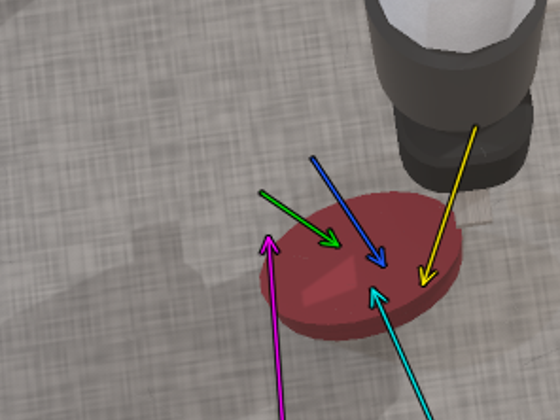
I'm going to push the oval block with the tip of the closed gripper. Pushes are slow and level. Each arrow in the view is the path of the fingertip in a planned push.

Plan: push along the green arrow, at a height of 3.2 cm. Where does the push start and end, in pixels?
From [261, 192] to [337, 245]

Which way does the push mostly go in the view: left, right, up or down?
right

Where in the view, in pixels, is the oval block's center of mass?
[364, 268]

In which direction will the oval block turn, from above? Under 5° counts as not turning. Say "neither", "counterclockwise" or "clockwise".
neither
